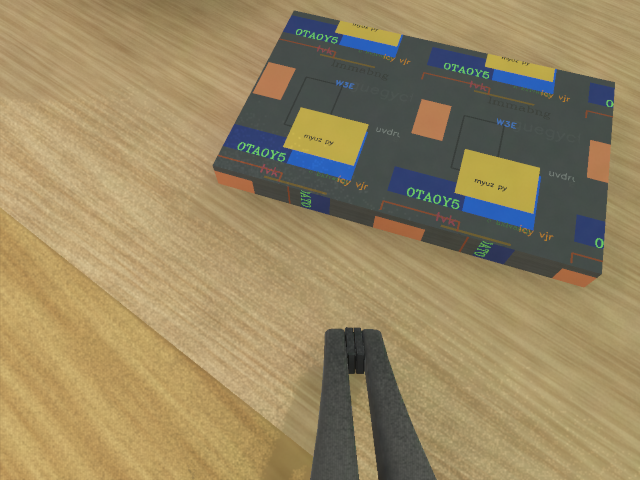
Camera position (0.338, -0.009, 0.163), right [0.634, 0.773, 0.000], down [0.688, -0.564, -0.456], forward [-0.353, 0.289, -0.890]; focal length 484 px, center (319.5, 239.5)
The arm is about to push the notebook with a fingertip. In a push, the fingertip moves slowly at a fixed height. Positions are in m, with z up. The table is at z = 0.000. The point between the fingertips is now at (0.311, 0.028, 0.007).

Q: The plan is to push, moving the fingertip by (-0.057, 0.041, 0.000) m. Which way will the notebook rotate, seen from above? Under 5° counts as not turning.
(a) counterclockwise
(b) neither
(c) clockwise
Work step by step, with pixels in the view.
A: The push goes from (352, 336) to (335, 163).
In the view, it goes mostly up.
The center of mass is at (421, 131).
The push's line passes left of the center of mass.
Pushing up, left of the center of mass, turns it clockwise.
Answer: c

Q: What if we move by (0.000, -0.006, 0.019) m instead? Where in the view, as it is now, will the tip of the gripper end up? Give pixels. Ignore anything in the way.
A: (342, 330)

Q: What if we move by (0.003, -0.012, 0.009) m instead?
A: (331, 359)
